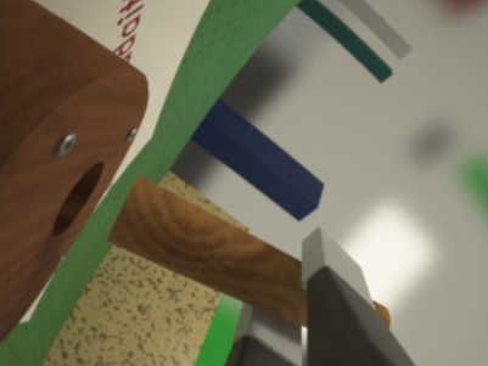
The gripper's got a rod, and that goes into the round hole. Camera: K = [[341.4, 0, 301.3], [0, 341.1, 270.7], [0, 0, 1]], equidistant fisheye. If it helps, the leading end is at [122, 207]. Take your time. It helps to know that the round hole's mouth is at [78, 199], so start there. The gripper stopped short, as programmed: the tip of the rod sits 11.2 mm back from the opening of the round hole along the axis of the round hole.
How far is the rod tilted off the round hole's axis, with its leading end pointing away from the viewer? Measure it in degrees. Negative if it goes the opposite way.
-5.5
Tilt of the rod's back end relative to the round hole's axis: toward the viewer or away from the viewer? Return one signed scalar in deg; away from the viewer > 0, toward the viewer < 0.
5.5
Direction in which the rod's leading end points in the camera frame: [-0.76, -0.39, -0.51]
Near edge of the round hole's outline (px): [68, 193]
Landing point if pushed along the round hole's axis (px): [86, 182]
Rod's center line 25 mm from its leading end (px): [209, 250]
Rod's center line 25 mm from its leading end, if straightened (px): [204, 263]
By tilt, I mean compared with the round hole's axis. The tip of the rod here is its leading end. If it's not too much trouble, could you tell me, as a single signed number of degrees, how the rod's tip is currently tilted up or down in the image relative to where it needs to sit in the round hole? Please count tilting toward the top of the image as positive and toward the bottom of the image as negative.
-8.3°
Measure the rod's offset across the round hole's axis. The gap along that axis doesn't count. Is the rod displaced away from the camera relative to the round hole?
No
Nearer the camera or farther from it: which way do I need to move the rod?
Farther from it.
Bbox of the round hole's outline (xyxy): [52, 161, 103, 236]
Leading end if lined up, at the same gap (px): [112, 223]
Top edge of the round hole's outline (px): [103, 162]
